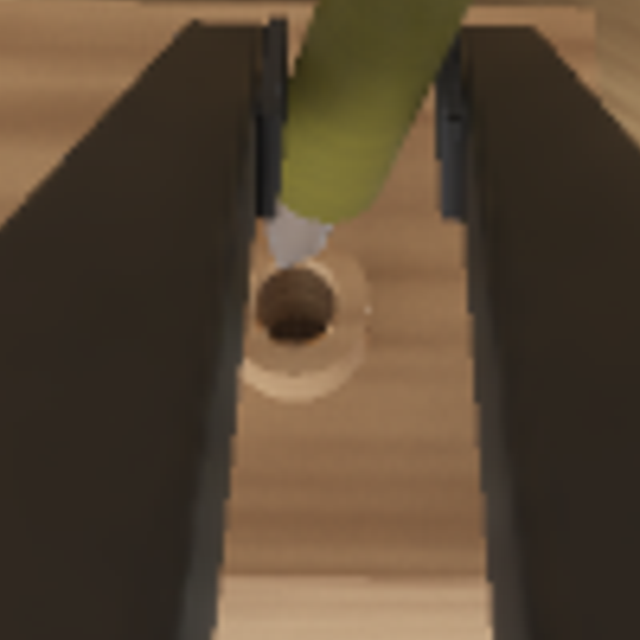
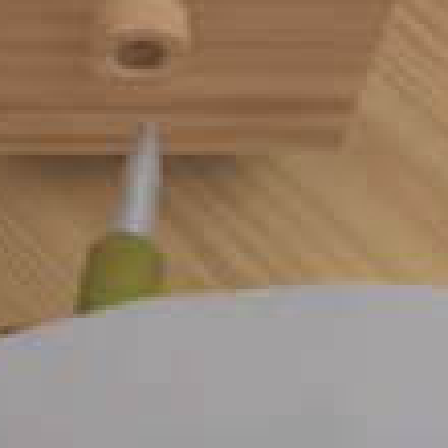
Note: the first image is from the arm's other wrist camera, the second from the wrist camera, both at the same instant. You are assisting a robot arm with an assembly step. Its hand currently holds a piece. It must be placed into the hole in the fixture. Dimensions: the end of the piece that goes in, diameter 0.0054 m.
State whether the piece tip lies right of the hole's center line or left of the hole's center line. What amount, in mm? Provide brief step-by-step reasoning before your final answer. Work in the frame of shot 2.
Tip at (150, 118), hole at (139, 59)
Gap along the axis ≈ 9.8 mm
Pushed straight in, it lands at (147, 57)
Its miss has a component of 8.2 px right
Scale that way ≈ 7.27 px/mm
Offset = 8.2 / 7.27 = 1.1 mm
=> 1.1 mm right
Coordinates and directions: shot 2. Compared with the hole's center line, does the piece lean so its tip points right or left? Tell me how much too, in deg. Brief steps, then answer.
Tip at (150, 118)
20 mm back along its center line: (127, 247)
If it were straight, that would be at (156, 248)
The difference has a component of 28.7 px left
At about 7.75 px/mm, that's 28.7 / 7.75 = 3.7 mm
Its tail end leans asin(3.7 / 20) = 11° that way, so its tip points right
=> 11° right
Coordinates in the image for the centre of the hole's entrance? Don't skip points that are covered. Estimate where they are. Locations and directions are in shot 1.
(295, 302)
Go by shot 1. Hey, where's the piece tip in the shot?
(281, 265)
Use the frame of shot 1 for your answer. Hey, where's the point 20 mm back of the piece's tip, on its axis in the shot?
(321, 170)
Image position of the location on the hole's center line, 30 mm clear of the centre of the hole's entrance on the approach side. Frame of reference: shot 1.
(289, 166)
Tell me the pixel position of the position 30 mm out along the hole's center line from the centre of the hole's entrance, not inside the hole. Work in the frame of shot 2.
(147, 251)
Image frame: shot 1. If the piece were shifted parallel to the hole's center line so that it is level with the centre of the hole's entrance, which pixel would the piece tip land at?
(283, 306)
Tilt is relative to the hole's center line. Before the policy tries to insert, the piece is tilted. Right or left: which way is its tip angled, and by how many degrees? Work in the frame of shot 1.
Left, 11 degrees
